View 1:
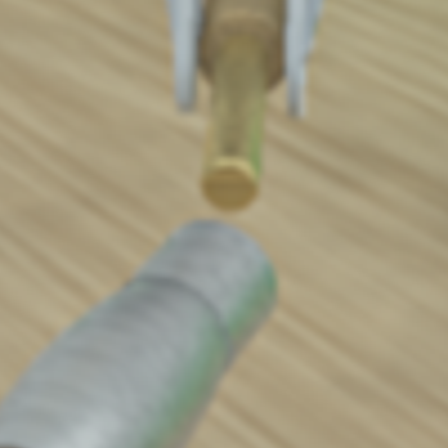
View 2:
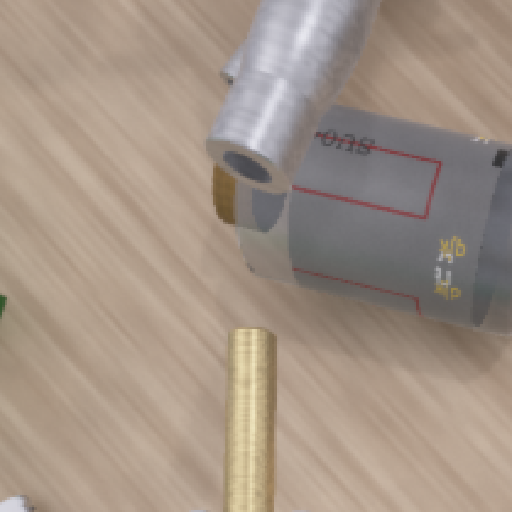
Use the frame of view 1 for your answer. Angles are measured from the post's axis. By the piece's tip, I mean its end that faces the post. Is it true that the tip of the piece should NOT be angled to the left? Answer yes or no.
no
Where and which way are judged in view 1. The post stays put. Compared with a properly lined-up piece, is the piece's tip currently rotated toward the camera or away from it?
The tip is rotated 4° toward the camera.
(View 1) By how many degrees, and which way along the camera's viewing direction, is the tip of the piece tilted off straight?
4° toward the camera
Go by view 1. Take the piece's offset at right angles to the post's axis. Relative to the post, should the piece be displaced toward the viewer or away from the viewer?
Away from the viewer
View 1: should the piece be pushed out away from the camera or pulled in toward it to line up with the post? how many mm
pushed out away from the camera, 3 mm
